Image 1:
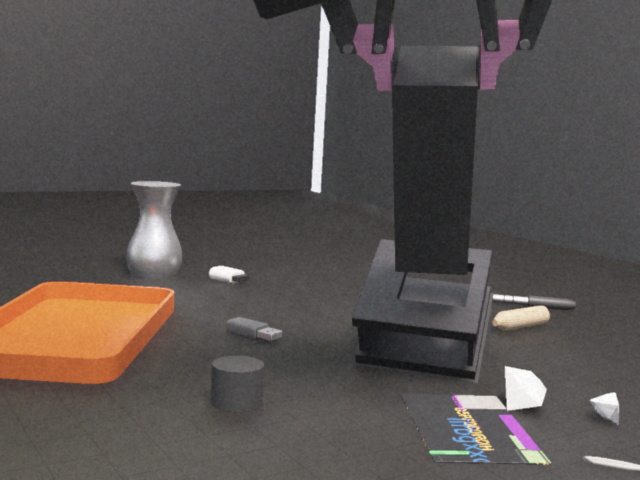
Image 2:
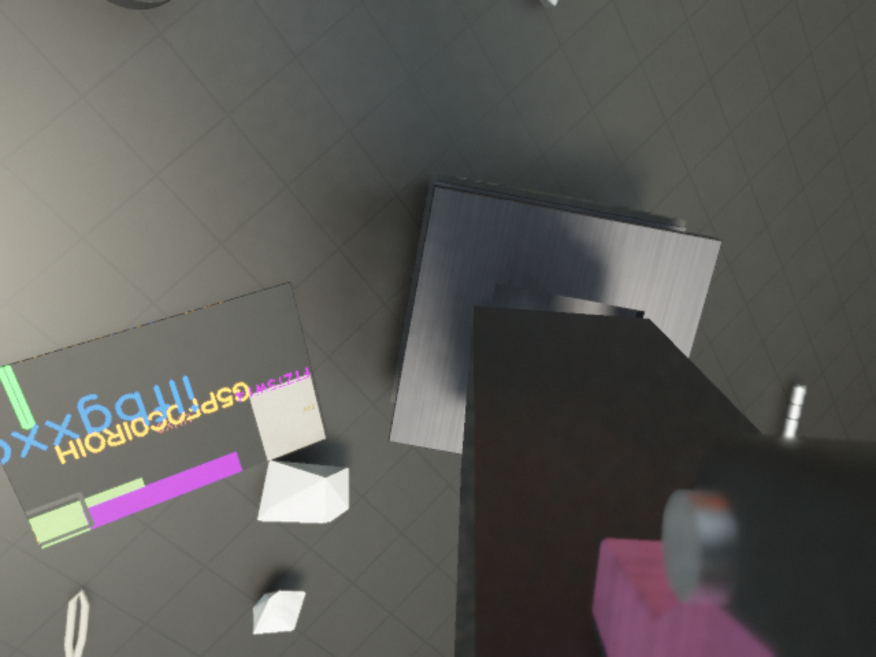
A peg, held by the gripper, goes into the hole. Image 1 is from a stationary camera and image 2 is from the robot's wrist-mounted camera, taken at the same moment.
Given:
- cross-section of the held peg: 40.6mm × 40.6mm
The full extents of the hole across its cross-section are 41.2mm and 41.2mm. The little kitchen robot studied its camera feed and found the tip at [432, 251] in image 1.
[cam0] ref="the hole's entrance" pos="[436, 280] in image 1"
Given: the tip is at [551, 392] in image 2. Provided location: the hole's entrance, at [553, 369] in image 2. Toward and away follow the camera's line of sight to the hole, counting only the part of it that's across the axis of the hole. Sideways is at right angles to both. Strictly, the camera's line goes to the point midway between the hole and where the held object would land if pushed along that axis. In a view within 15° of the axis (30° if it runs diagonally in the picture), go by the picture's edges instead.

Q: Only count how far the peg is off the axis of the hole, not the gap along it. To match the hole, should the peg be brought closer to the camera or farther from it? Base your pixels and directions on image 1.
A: Farther
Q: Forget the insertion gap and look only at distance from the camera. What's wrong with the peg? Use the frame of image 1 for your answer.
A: Too close to the camera.
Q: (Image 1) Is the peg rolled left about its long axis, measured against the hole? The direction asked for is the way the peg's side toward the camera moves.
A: No
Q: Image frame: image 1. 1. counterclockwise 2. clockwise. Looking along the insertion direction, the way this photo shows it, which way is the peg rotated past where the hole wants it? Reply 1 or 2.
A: 1
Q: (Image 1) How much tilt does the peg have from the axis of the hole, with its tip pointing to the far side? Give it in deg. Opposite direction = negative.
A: 2
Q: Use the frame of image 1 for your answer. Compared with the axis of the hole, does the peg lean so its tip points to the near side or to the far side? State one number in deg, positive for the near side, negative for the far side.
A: -2
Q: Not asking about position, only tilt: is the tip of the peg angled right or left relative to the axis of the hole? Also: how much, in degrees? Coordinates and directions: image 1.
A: Left, 1 degree
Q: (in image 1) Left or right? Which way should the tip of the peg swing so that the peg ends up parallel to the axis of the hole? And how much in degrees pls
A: Right, 1 degree
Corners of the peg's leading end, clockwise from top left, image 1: [402, 230], [466, 233], [465, 275], [397, 271]
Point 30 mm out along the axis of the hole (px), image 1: [436, 241]
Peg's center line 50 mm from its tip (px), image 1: [434, 182]
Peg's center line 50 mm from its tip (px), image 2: [582, 493]
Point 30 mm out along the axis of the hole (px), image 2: [572, 407]
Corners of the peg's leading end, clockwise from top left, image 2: [478, 309], [642, 321], [621, 471], [466, 459]
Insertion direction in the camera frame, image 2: [0.01, -0.24, 0.97]
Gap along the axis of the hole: 25.8 mm
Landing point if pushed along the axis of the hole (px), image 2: [538, 362]
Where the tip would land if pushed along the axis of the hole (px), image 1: [432, 285]
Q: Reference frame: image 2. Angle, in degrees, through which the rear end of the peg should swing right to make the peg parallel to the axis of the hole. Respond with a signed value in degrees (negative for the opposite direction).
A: 2
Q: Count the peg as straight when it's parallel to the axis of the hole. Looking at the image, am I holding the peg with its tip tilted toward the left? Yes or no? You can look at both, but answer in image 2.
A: No
